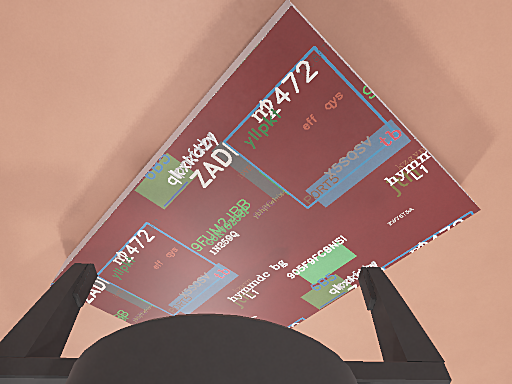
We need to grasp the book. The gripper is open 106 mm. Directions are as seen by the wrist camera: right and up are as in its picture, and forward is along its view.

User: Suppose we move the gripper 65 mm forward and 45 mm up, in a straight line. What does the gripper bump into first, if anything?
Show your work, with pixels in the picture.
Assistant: Path of the gripper's tip: [228, 270] to [237, 170]
Height above the table: 75 mm to -4 mm
After 52 mm, a finger hits the book at [129, 193].
Answer: The book
